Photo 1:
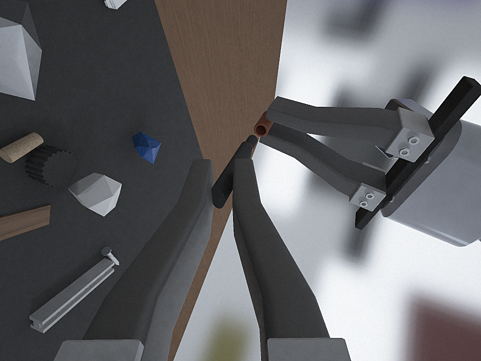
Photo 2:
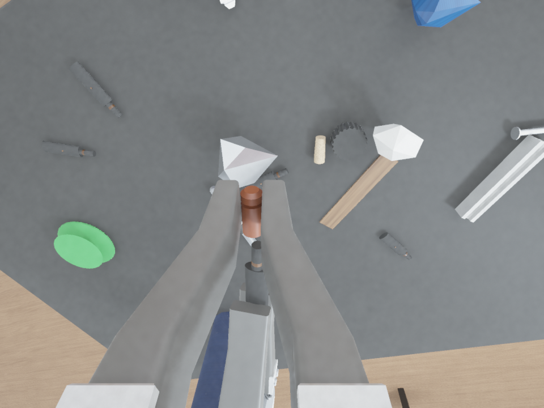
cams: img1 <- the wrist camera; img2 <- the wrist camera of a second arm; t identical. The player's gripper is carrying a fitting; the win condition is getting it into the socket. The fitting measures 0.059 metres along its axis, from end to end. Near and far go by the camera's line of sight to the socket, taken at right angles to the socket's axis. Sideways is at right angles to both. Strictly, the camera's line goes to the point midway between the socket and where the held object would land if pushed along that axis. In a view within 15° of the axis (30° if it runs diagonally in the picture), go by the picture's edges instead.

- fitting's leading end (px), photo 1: (252, 139)
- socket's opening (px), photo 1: (260, 130)
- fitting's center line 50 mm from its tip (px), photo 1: (224, 185)
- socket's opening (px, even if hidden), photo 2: (253, 231)
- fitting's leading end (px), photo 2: (257, 244)
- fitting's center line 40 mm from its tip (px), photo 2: (257, 294)
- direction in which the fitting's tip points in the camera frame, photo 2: [0.04, -0.81, -0.58]
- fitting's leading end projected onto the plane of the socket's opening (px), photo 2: (257, 229)
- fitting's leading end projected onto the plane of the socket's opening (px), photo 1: (257, 131)
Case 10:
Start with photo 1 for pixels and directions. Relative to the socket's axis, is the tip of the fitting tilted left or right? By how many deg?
0°
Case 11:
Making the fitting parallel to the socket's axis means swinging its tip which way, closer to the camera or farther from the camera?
closer
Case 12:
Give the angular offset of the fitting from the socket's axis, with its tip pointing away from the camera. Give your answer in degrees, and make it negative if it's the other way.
+2
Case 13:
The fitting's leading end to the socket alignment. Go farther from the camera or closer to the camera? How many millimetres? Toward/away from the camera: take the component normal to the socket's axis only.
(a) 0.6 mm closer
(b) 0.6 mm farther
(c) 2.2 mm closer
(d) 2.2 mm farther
c
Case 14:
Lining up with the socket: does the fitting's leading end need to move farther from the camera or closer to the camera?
closer
